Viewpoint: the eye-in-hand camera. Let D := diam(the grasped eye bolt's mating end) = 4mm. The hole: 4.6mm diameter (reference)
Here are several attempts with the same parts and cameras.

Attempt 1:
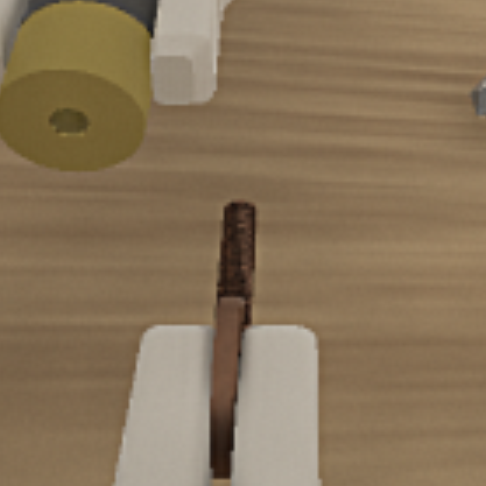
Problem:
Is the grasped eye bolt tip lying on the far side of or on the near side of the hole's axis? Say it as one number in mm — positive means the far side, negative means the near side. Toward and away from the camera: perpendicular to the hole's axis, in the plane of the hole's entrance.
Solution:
0.4

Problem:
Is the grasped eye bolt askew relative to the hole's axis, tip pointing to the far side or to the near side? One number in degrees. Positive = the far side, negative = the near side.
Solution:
0

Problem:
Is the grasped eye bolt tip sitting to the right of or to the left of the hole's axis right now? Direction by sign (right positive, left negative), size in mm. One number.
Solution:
21.6

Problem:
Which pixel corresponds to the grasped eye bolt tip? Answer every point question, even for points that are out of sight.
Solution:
(240, 209)

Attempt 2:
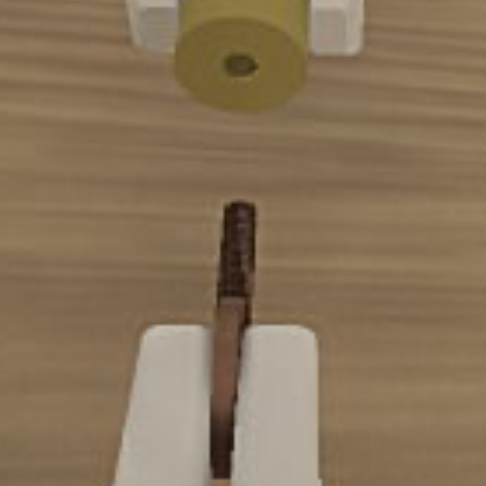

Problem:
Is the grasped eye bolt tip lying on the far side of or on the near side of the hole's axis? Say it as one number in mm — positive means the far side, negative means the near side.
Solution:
-1.1

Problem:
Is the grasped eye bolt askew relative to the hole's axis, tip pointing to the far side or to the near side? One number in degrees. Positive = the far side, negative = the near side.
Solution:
0

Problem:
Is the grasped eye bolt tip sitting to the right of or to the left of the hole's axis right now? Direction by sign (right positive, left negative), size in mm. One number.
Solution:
2.2

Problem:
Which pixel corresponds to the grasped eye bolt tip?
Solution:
(240, 209)

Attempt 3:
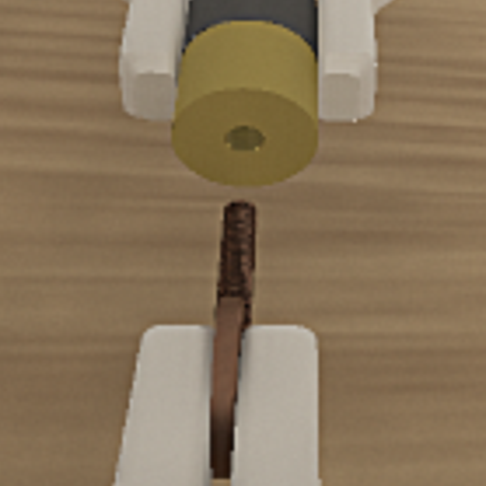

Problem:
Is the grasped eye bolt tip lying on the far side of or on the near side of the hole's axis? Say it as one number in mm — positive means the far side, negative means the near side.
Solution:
0.0

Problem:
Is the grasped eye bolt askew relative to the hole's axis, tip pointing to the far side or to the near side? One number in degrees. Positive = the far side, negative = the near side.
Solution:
0

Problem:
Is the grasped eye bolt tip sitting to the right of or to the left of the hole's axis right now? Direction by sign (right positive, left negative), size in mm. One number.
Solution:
0.0

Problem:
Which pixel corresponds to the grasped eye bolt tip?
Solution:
(240, 209)

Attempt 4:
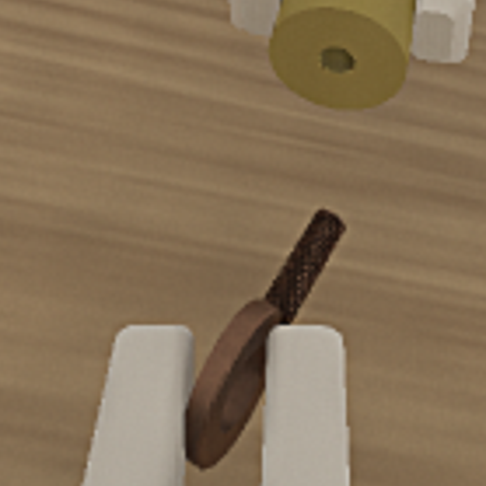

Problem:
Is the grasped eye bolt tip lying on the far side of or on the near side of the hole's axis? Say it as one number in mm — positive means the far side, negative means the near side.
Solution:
2.2

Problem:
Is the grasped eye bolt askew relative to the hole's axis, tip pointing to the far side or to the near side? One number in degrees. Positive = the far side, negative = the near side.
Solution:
-7

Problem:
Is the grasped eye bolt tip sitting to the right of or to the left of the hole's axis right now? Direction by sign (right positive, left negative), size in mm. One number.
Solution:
3.6

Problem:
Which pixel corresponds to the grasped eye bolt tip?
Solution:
(331, 219)

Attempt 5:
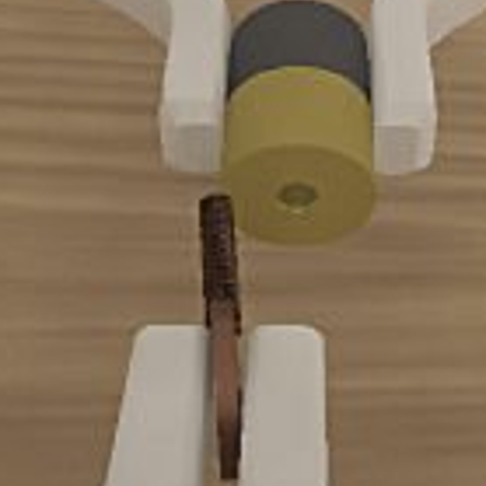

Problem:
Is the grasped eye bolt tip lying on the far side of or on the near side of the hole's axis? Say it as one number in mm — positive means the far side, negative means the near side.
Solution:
0.6

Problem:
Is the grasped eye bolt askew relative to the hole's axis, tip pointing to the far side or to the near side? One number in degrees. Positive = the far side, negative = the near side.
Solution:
-6

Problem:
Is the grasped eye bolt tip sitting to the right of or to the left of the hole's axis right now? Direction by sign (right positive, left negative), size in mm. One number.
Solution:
-9.4

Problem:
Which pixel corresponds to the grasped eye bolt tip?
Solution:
(215, 201)

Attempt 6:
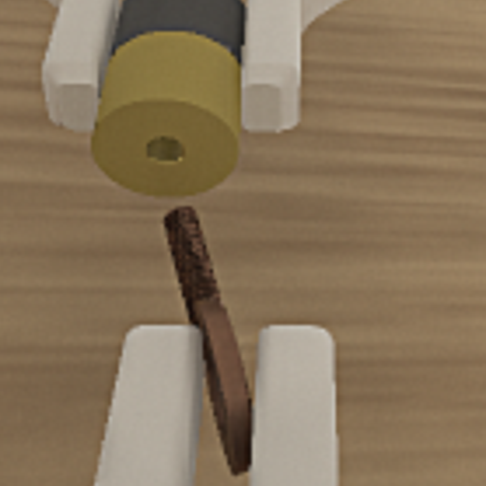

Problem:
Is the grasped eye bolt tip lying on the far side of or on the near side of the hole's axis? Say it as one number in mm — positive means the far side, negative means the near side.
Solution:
-1.7

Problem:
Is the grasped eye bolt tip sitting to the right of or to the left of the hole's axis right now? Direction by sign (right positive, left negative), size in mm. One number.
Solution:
2.8

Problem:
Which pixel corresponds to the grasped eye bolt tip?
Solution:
(179, 216)

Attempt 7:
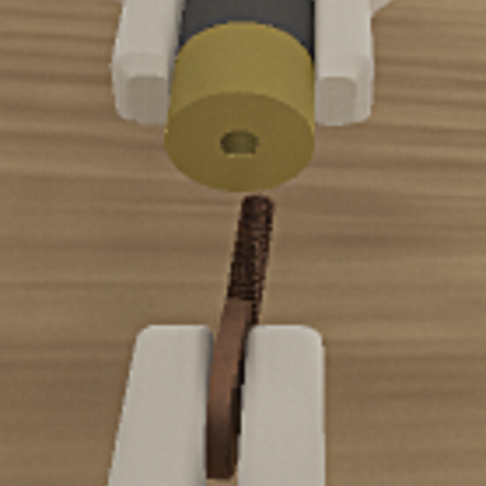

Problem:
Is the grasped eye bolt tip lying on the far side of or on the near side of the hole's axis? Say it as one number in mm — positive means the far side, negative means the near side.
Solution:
-0.3

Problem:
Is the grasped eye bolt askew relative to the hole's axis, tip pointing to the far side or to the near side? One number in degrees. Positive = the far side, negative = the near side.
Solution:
-5

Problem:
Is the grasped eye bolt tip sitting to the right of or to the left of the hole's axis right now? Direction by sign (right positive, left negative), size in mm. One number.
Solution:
2.7

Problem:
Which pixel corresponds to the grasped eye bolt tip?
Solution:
(258, 203)

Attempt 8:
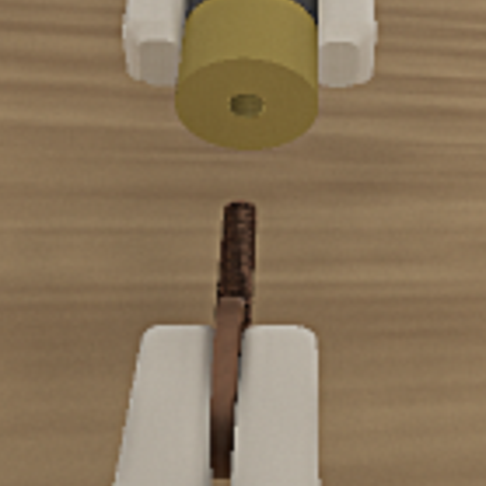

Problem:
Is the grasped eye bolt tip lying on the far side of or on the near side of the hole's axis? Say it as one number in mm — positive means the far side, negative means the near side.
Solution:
0.1

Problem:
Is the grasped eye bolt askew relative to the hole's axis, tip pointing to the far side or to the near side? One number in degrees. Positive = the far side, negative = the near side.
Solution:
4

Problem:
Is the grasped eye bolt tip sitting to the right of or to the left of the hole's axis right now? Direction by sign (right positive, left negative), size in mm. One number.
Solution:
0.0

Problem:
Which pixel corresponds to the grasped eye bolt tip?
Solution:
(240, 209)
